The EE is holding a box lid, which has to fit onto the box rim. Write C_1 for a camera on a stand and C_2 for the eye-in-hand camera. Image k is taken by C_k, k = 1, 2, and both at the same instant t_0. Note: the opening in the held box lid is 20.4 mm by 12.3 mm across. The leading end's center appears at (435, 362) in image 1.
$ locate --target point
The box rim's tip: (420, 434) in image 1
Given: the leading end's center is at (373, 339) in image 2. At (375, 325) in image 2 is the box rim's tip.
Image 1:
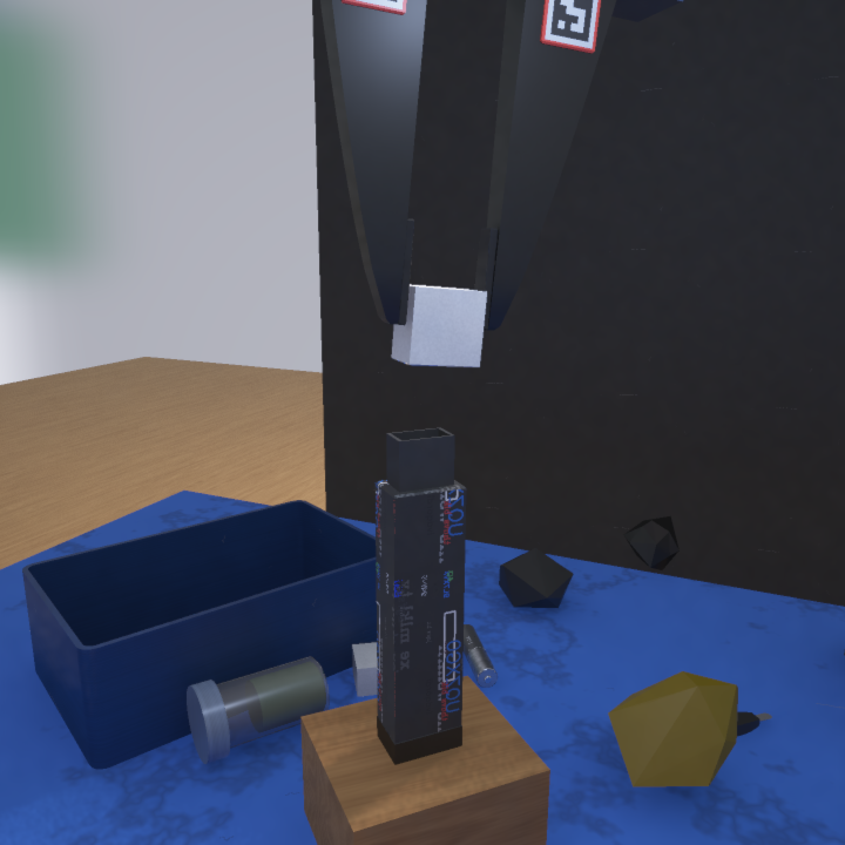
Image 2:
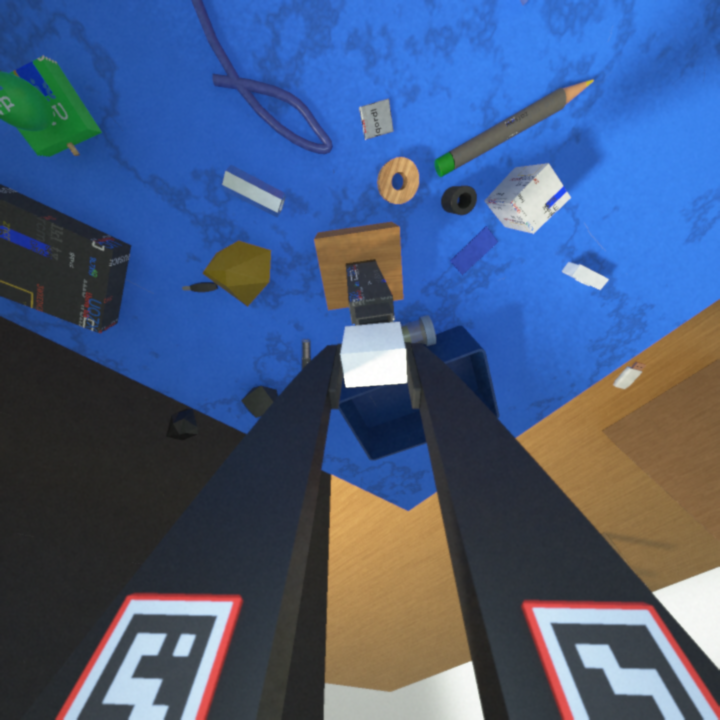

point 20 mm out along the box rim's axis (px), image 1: (420, 371)
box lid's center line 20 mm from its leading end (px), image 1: (441, 296)
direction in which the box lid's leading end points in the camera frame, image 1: [-0.09, 0.98, 0.19]
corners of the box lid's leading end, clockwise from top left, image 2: (345, 326), (399, 321), (401, 351), (349, 355)
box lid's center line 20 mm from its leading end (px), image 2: (374, 365)
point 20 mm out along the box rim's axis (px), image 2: (380, 344)
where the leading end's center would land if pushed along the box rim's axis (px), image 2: (369, 318)
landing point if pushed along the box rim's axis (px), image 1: (434, 436)

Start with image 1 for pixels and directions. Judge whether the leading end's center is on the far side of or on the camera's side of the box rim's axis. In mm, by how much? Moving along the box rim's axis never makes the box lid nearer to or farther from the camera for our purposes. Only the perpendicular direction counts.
camera's side, 2.9 mm

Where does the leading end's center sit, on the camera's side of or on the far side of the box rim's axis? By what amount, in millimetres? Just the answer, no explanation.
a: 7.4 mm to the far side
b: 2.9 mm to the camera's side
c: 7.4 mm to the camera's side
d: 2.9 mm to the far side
b

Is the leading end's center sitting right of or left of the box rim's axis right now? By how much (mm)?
right, 4.3 mm

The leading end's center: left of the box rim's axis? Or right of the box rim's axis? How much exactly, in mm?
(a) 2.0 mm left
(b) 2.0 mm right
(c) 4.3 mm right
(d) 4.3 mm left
c

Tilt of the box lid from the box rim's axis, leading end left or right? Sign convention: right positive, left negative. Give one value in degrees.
-5

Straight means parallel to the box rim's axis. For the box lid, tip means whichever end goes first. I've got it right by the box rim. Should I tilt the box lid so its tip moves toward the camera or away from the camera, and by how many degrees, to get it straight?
Tip away from the camera, 3°

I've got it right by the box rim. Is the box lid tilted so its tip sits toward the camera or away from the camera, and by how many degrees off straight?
Tip toward the camera, 3°

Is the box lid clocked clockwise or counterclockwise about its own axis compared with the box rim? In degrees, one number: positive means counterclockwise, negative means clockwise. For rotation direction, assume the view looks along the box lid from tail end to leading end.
-1

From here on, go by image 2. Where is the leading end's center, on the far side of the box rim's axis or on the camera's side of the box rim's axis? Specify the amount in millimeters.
camera's side, 4.6 mm

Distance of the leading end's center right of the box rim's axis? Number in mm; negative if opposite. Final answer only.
-2.3

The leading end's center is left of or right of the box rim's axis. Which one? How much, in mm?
left, 2.3 mm
